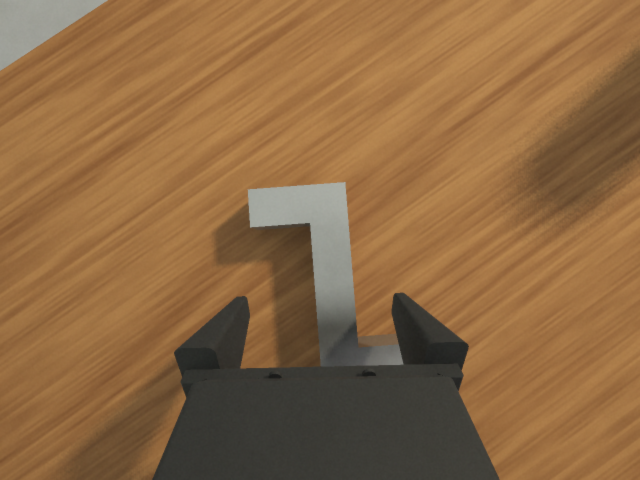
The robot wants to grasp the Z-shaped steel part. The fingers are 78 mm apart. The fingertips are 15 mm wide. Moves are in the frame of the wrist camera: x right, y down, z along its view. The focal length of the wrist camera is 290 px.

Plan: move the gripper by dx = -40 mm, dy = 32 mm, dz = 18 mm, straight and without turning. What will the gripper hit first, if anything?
The Z-shaped steel part

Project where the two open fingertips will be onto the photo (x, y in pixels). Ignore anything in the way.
(189, 351) and (318, 349)

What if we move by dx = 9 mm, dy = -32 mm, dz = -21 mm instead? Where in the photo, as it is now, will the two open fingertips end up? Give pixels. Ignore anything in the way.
(256, 248) and (422, 244)

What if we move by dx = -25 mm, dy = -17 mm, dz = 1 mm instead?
(203, 274) and (346, 271)
